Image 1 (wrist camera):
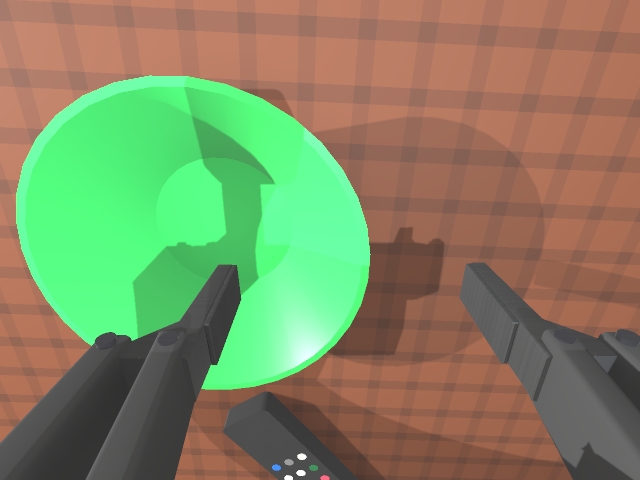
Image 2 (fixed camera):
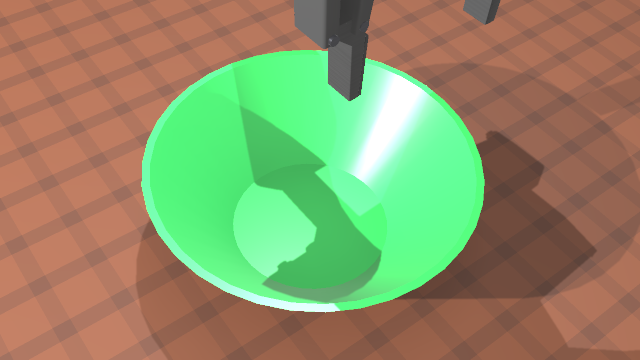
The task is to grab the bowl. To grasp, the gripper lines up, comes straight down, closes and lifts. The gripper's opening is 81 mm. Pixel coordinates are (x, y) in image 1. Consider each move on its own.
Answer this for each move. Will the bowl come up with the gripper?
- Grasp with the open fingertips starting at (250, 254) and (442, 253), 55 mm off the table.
No.
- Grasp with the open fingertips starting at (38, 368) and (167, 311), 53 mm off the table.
No.
